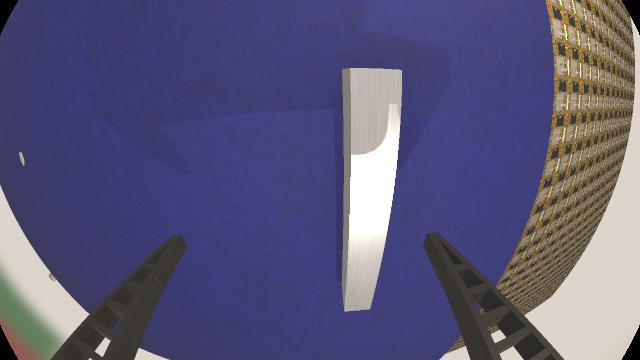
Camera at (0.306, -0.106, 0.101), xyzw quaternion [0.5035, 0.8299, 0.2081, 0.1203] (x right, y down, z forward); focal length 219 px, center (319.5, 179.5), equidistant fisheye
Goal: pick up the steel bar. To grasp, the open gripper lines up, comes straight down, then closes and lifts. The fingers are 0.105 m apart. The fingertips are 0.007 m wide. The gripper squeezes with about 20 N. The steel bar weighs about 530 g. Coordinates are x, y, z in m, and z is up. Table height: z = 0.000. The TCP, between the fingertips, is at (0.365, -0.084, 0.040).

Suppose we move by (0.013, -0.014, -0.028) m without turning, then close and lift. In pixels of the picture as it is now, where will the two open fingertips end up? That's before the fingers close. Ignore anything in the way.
(183, 211) and (368, 211)

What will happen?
A finger hits the steel bar on the way in.

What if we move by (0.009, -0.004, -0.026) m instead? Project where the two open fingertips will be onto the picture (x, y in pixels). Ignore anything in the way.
(196, 216) and (389, 215)

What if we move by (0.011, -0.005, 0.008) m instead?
(168, 261) and (406, 267)

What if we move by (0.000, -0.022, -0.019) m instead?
(165, 197) and (374, 196)

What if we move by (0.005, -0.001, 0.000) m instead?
(183, 246) and (416, 247)

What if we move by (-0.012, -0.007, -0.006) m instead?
(178, 208) and (425, 204)

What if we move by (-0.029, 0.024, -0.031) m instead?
(265, 180) and (460, 176)
